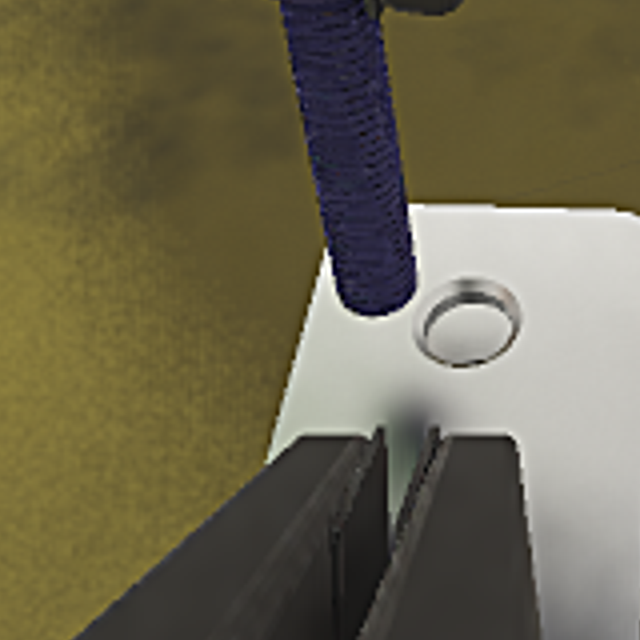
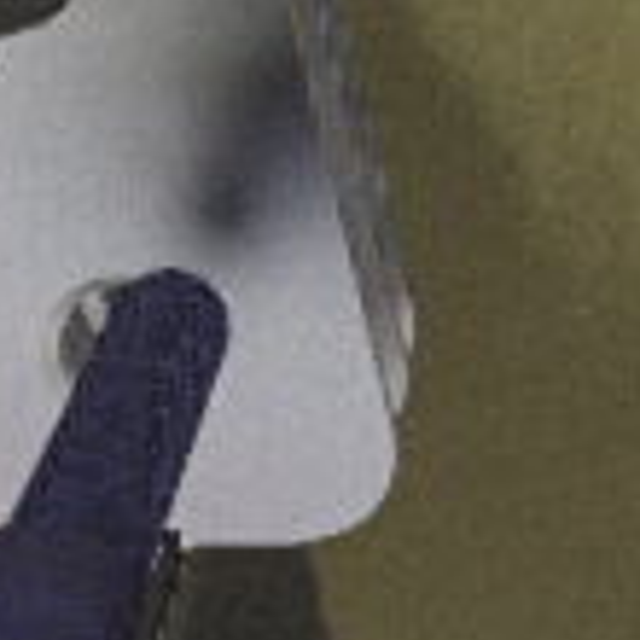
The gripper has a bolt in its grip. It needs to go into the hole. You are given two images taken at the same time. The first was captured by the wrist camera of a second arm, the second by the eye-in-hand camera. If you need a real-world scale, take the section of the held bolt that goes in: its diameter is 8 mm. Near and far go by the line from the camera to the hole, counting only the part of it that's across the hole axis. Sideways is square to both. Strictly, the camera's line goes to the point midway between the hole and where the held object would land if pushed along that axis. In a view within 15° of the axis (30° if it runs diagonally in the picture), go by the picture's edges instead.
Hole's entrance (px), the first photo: [466, 321]
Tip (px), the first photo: [378, 288]
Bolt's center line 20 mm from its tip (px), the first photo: [352, 137]
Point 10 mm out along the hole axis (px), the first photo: [455, 261]
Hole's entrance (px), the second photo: [122, 355]
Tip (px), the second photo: [172, 323]
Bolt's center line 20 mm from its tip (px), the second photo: [114, 460]
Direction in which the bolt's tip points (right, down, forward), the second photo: [0.06, -0.23, 0.97]
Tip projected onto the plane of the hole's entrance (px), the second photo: [196, 268]
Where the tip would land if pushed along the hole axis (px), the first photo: [396, 358]

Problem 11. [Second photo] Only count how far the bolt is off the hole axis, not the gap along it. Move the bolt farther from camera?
Yes

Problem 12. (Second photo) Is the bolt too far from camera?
No

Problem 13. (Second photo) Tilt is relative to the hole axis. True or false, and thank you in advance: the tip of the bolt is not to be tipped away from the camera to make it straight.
False

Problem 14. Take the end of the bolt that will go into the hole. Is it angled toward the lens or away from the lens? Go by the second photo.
Toward the lens
